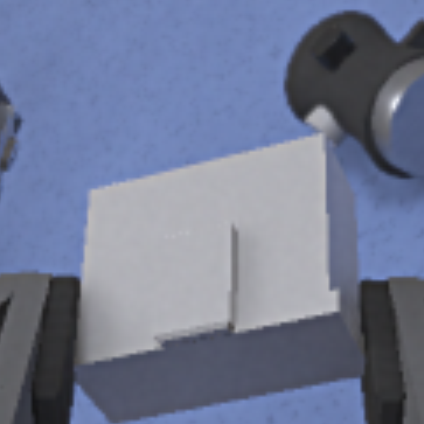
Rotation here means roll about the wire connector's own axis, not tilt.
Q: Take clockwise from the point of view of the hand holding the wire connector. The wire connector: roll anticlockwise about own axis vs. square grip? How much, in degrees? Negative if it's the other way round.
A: 21.9
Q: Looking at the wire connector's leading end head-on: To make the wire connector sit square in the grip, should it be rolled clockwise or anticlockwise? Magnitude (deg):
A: 21.9° anticlockwise
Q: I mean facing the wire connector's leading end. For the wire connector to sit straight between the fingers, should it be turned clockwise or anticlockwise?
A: anticlockwise
